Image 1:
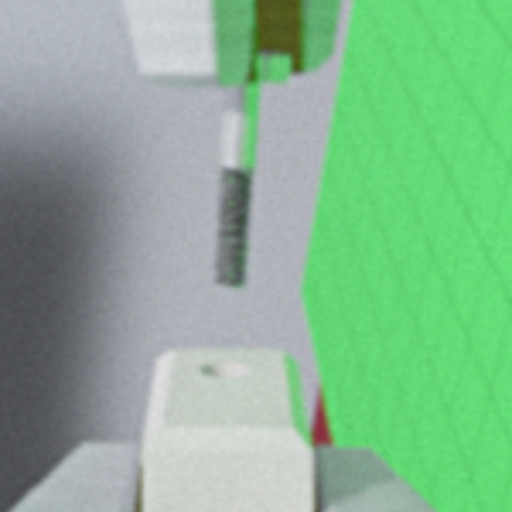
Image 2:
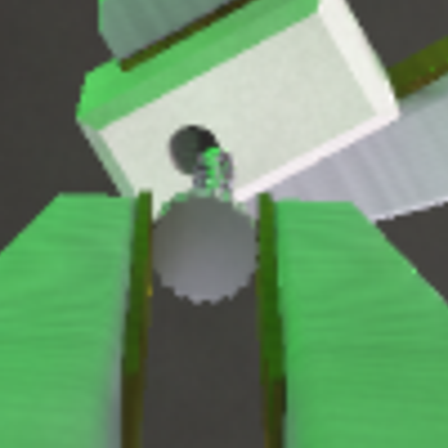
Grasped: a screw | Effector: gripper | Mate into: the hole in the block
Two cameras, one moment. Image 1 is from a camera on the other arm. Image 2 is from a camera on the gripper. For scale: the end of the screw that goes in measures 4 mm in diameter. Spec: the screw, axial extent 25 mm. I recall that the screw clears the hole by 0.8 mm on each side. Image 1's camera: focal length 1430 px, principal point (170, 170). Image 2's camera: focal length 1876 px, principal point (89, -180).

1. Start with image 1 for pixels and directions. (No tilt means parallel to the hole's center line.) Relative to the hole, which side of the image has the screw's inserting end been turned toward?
Left

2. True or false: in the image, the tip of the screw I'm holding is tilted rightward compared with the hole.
False

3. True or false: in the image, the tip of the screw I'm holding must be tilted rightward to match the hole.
True

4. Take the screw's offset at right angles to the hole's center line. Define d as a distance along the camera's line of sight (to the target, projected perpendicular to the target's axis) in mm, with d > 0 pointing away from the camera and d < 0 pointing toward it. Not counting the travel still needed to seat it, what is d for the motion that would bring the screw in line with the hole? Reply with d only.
3.0
